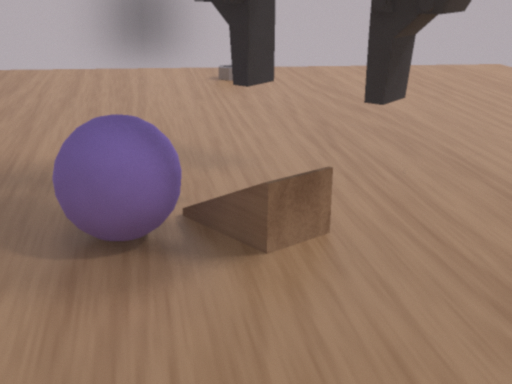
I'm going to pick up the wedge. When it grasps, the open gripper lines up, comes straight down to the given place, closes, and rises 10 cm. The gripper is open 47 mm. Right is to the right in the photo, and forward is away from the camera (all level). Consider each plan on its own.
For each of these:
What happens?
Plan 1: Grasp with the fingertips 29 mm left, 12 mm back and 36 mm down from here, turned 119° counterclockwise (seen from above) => It slips out of the fingers as they lift.
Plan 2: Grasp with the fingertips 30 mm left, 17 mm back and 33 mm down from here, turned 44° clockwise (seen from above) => It slips out of the fingers as they lift.
